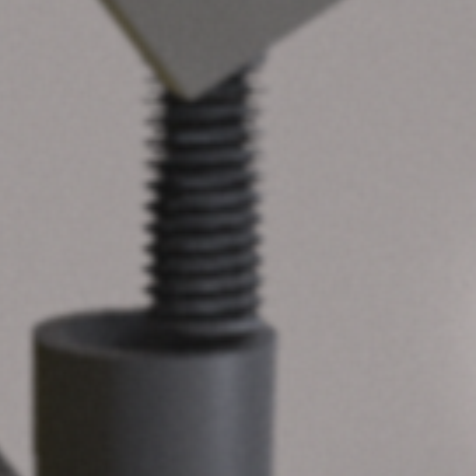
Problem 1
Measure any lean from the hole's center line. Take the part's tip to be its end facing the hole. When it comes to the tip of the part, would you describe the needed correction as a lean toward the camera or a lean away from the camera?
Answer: Away

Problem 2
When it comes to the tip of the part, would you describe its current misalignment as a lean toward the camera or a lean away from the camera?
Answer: Toward

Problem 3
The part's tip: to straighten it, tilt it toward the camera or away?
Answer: Away, by 5°.

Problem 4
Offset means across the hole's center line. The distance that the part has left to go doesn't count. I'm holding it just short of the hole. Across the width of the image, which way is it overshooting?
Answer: To the right.

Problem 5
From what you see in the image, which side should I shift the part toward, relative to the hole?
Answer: The left

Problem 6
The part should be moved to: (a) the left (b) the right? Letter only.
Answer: a
